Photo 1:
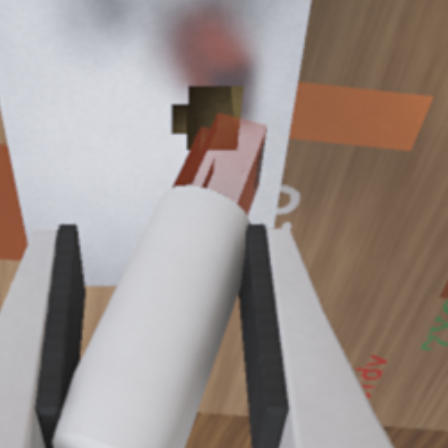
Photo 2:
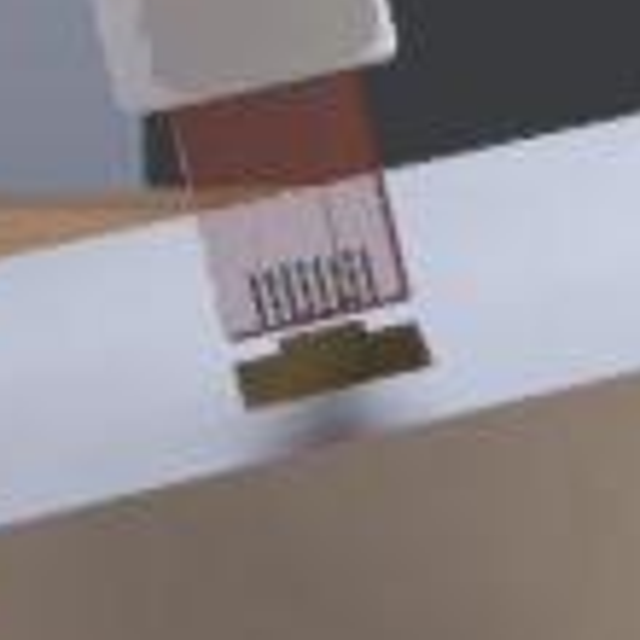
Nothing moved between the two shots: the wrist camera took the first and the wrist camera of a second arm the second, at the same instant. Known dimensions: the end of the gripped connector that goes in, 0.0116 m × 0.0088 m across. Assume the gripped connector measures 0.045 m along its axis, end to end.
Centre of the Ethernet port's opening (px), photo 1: (213,119)
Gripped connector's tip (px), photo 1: (239,148)
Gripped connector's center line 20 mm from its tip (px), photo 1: (191,265)
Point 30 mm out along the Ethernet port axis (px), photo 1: (227,309)
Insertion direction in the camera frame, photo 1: [0.00, -0.69, 0.73]
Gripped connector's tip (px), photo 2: (317,318)
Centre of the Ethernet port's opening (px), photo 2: (332,365)
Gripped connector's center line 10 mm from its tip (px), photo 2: (280,164)
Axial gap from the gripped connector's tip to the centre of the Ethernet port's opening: 5.1 mm
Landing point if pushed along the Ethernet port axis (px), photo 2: (332,388)
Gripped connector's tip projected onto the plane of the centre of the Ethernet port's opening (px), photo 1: (237,122)
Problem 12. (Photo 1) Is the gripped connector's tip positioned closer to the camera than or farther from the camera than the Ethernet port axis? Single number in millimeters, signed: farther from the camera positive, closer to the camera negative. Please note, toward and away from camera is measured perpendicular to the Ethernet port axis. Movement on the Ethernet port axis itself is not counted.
0.9
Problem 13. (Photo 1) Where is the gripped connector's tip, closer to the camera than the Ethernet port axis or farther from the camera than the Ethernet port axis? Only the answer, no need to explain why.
Farther
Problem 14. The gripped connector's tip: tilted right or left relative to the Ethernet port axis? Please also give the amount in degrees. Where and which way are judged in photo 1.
20° right
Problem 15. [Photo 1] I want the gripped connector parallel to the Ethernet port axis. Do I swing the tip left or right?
Left
